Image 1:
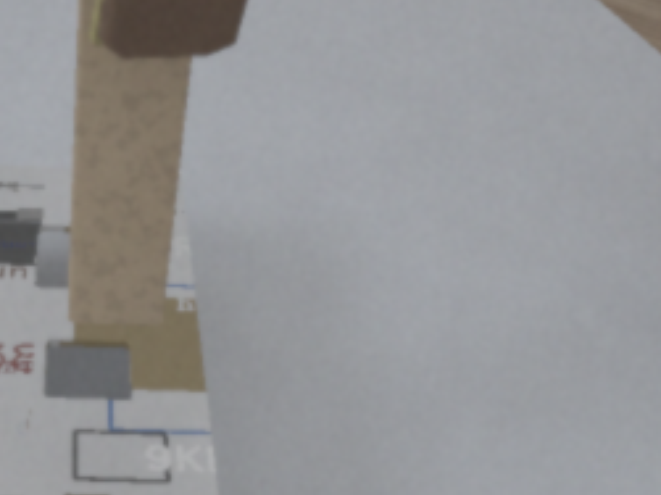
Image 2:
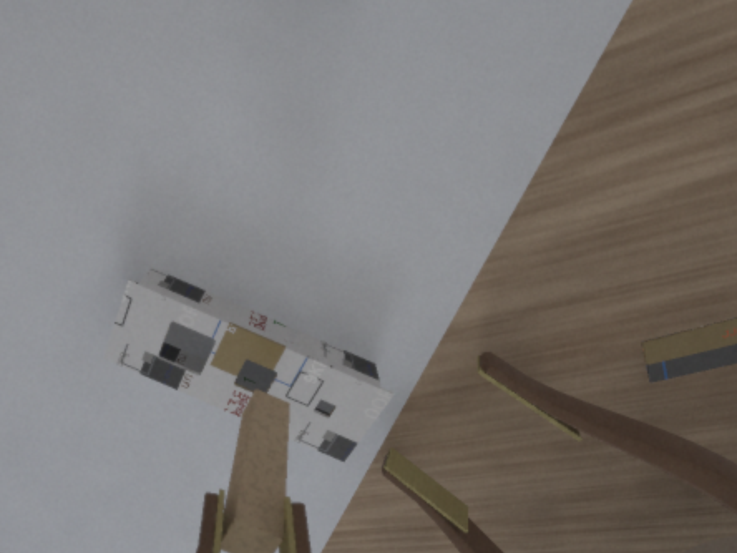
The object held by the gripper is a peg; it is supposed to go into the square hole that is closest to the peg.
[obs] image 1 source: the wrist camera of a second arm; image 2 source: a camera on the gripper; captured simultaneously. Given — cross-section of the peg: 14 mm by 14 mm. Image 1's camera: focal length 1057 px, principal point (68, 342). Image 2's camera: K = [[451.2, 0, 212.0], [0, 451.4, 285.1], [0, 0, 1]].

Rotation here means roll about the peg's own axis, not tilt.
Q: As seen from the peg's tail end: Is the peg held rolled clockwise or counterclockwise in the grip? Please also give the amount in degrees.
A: 18 degrees clockwise

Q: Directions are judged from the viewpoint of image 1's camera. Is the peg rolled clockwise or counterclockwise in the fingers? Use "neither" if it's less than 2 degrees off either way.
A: Clockwise

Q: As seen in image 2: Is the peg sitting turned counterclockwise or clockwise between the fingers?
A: Clockwise

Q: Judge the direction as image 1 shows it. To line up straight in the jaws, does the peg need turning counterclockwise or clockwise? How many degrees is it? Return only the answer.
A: 18 degrees counterclockwise
